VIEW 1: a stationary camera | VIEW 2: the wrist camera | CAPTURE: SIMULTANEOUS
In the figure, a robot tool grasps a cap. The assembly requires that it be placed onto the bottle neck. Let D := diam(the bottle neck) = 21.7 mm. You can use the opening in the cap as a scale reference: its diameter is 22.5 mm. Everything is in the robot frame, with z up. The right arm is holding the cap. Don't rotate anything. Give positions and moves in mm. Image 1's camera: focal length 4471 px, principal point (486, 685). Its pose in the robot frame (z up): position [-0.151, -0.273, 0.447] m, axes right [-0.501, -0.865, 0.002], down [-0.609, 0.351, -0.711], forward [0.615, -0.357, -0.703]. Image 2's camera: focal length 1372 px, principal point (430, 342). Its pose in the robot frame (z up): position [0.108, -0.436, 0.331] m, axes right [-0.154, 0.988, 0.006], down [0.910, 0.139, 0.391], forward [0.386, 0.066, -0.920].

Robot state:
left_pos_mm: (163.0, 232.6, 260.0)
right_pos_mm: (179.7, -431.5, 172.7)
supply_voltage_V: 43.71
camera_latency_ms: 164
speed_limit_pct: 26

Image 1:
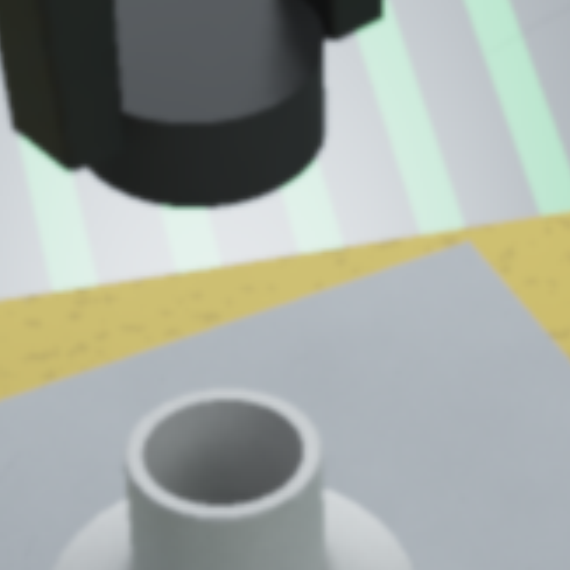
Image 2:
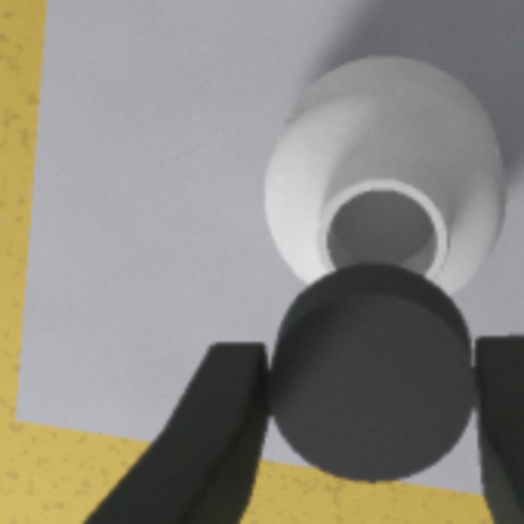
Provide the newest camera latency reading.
164 ms
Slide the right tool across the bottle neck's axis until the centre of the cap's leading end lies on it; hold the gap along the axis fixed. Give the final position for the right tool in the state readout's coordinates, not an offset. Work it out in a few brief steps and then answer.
Now at (179.7, -431.5, 172.7)
Move by (-1.0, -0.2, 0.0)
x: 179.7 - 1.0 = 178.7
y: -431.5 - 0.2 = -431.7
z: 172.7 + 0.0 = 172.7
So: (178.7, -431.7, 172.7)
